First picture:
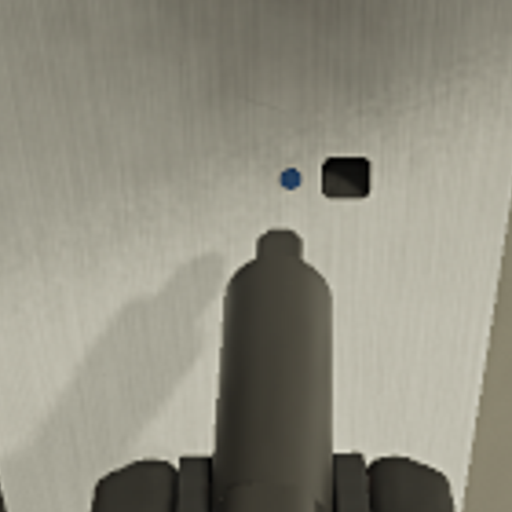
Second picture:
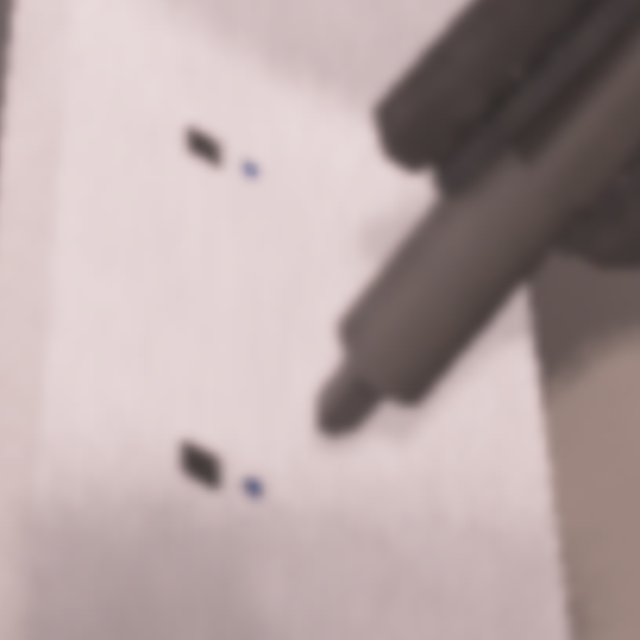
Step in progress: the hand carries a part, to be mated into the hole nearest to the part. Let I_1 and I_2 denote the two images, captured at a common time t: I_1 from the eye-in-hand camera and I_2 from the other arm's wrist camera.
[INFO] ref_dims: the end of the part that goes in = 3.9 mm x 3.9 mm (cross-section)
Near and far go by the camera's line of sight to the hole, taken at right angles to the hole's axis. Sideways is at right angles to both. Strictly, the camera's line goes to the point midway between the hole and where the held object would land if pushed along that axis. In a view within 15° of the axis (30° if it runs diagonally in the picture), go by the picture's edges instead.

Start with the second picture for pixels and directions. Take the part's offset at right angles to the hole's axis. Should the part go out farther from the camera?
No
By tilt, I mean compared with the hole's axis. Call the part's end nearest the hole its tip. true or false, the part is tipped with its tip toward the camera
true
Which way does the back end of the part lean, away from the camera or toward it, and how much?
Away from the camera, 8 degrees.
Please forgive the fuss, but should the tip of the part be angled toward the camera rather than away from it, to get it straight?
No
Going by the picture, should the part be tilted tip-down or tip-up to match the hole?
tip-up
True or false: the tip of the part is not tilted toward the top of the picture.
True
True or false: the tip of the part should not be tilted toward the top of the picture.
False
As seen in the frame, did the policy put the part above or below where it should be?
Below
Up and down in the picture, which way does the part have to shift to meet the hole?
Up
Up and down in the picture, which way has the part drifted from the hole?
Down
